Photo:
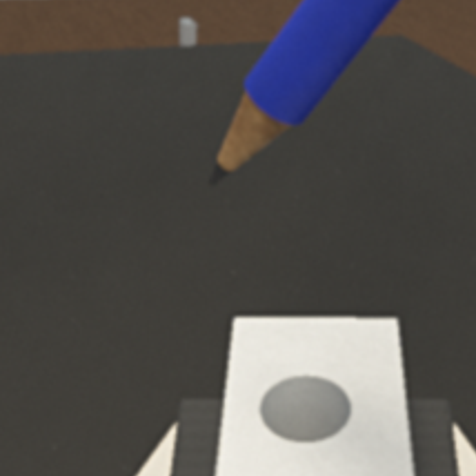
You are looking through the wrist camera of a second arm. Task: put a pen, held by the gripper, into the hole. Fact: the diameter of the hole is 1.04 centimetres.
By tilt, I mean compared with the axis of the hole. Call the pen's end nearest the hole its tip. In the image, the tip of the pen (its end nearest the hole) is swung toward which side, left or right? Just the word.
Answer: left
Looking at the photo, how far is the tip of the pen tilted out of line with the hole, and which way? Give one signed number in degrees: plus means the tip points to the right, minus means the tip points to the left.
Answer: -34.0°
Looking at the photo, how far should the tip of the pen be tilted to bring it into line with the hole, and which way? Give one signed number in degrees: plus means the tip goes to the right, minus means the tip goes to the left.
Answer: 34.0°
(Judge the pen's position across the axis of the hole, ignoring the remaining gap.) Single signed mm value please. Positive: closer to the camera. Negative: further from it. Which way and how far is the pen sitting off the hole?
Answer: -18.0
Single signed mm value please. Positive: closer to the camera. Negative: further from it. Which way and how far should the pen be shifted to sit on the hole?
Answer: 18.0
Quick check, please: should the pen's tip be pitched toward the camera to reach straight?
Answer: Yes
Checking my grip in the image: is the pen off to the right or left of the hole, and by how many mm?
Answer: Left, 9.8 mm
